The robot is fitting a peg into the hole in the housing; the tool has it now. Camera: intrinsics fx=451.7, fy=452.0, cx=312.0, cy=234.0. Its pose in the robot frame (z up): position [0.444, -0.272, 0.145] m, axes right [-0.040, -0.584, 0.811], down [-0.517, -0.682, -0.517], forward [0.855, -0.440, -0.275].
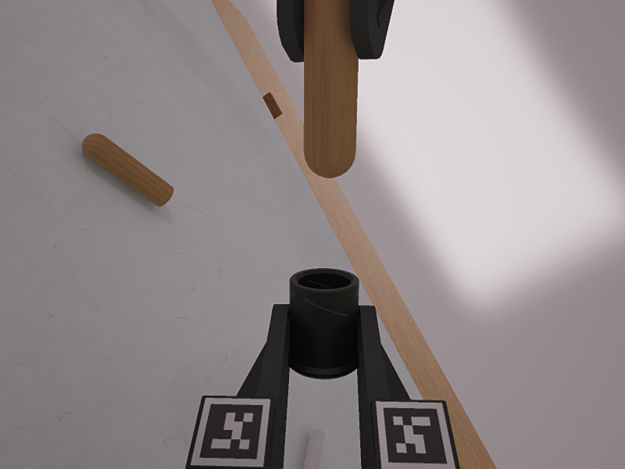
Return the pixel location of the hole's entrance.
(324, 278)

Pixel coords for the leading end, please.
(329, 177)

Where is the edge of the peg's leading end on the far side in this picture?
(329, 176)

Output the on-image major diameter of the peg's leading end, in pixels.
10 px

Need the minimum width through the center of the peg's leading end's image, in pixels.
1 px

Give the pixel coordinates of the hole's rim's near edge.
(324, 288)

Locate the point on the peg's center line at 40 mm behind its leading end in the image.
(331, 27)

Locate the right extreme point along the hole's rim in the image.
(350, 279)

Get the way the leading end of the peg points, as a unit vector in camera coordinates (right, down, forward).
[-0.01, 0.97, 0.25]

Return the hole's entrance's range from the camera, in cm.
13.5 cm

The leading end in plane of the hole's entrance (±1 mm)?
No

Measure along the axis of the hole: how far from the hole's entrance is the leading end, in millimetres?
29.5 mm

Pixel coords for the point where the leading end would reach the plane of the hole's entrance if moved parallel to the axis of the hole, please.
(328, 274)

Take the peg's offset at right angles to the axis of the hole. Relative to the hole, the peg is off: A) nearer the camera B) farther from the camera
B

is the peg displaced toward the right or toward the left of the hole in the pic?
toward the right

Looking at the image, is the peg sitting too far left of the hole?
No

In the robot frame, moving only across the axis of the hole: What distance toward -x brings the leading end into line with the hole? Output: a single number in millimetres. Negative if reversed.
3.7

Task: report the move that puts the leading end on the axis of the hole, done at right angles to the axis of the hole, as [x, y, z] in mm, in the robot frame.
[-3.7, 1.8, -0.5]

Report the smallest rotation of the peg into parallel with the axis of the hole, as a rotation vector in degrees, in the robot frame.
[0, 0, 0]

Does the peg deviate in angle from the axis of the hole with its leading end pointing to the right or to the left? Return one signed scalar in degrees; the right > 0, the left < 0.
0
